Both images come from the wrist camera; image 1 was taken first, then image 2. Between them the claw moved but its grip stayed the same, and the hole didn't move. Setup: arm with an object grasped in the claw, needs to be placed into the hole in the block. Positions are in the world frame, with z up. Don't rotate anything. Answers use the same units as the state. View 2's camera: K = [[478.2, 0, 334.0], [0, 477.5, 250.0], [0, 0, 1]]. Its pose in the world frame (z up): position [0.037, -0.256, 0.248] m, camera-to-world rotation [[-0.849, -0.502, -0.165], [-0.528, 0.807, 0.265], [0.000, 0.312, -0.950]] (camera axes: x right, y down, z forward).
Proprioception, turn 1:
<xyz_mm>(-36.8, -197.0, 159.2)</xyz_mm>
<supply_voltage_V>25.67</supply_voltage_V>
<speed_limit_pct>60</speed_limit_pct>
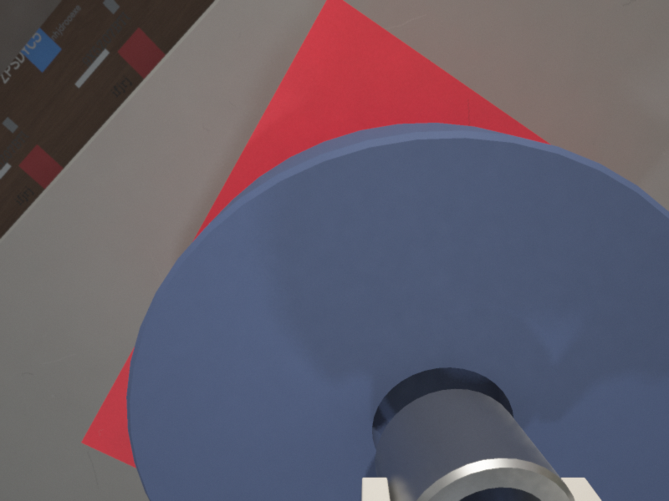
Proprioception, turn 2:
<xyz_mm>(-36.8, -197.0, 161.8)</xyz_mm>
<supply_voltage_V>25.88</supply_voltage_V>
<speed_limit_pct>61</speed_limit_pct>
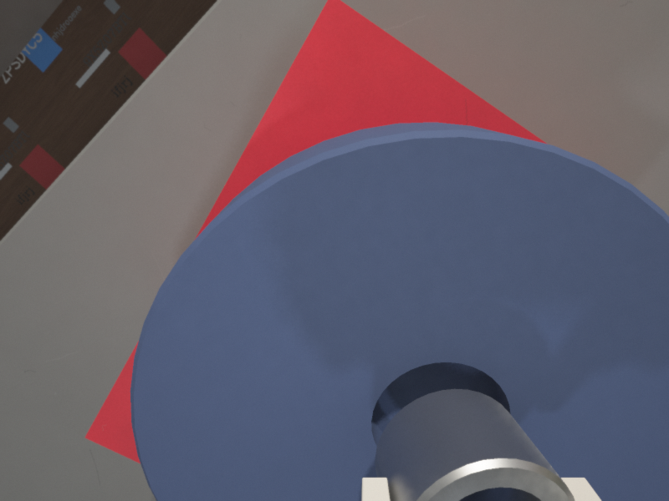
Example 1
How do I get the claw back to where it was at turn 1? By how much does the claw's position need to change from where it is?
(0.0, 0.0, -2.6)
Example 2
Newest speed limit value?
61%
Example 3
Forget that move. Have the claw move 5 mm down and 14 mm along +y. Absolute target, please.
(-36.8, -183.0, 156.8)
